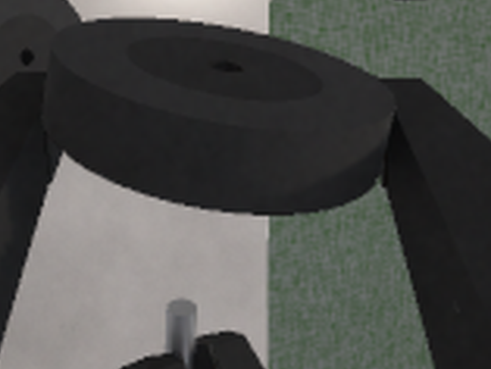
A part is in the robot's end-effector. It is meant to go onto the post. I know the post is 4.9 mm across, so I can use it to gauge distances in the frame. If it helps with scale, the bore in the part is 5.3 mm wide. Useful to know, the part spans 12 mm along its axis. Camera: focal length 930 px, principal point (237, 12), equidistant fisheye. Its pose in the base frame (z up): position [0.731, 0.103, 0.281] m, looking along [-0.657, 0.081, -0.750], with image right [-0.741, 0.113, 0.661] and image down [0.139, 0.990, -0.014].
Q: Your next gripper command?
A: Tilt the part's tail end 6.2 degrees to the left and 4.1 degrees toward the viewer, pivoting on its leading end. Move the part 2.8 mm to the left and 1.3 mm away from the viewer. Then guide it straight on.
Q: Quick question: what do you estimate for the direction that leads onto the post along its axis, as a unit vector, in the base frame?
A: [0.00, 0.96, -0.28]
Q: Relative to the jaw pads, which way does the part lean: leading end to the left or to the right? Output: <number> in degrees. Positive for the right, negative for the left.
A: -9.3
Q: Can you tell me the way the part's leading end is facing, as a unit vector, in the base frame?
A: [0.13, 0.95, -0.29]
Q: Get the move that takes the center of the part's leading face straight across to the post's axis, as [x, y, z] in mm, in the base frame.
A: [1.2, -0.8, -2.7]
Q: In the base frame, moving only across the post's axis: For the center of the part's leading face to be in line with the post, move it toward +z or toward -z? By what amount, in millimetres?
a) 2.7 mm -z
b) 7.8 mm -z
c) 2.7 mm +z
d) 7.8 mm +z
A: a
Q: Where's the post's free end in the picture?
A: (182, 307)
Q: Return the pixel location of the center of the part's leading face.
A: (210, 141)
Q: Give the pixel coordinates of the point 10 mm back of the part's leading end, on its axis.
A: (223, 76)
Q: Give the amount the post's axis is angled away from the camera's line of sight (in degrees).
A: 55.1 degrees
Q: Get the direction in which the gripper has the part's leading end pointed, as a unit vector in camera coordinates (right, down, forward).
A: [-0.18, 0.96, 0.21]
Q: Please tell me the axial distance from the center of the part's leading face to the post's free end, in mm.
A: 30.3 mm
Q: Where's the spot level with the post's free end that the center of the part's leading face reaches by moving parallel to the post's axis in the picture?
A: (199, 313)
